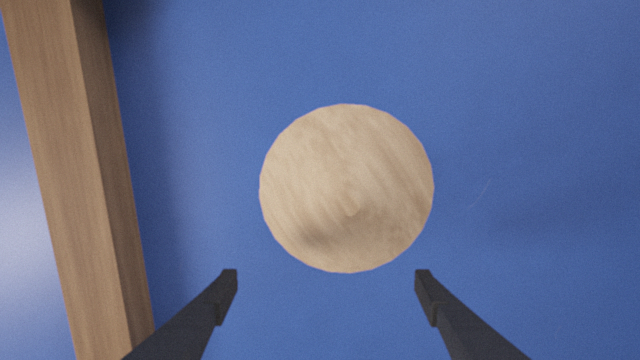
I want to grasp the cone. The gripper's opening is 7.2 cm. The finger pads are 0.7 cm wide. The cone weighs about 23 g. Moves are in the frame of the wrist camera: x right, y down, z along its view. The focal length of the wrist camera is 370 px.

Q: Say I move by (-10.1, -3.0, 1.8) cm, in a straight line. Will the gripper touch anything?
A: Yes.

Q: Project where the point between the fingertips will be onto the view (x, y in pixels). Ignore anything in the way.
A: (105, 202)

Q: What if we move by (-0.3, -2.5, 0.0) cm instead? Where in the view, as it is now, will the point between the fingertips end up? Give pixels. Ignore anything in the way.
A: (317, 218)

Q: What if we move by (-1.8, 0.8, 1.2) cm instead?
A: (283, 290)

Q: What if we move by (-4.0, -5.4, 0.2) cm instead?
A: (229, 147)

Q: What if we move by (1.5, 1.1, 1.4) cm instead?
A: (358, 294)
